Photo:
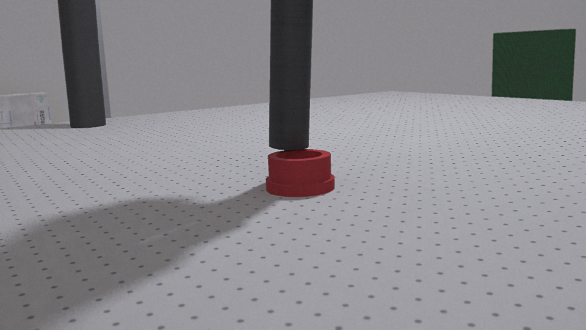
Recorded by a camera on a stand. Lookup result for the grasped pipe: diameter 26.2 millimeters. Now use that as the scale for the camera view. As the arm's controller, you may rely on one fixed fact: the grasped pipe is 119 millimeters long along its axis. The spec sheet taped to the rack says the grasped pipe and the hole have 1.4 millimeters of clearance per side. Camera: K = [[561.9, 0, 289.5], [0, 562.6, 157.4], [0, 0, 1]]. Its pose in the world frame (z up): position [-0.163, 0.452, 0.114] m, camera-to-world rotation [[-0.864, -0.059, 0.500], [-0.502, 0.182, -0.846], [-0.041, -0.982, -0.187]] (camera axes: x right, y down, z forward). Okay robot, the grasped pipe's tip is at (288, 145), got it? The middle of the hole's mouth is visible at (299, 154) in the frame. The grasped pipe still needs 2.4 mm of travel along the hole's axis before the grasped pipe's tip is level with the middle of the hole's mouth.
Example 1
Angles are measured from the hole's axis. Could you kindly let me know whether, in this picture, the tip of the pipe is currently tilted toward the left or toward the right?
The tip is tilted toward the left.
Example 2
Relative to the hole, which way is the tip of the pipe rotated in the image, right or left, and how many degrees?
Left, 4 degrees
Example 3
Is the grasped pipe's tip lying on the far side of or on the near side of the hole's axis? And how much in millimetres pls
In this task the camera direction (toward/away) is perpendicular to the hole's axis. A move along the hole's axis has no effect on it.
Hard to tell from this view: somewhere between 10.0 mm to the far side and 25.0 mm to the far side. I'd look again from closer, or from another side.
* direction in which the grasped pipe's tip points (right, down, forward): [-0.02, 0.97, 0.24]
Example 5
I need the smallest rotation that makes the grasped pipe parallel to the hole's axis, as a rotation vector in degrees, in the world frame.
[1, 5, 0]
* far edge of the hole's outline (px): (298, 150)
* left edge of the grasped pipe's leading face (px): (268, 145)
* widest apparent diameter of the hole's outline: 46 px
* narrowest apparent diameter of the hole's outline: 8 px
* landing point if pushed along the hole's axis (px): (288, 149)
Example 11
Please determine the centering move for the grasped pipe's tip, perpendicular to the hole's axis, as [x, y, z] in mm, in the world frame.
[-15.7, 14.3, 0.0]
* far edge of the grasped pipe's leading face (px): (288, 141)
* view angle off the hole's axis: 80°
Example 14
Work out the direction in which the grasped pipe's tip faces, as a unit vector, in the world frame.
[0.08, -0.02, -1.00]
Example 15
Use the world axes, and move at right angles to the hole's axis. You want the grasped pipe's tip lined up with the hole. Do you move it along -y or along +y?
+y
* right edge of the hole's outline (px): (322, 153)
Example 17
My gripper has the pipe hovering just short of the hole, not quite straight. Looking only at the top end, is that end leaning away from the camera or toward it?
Toward the camera.
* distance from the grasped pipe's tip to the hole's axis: 21.2 mm
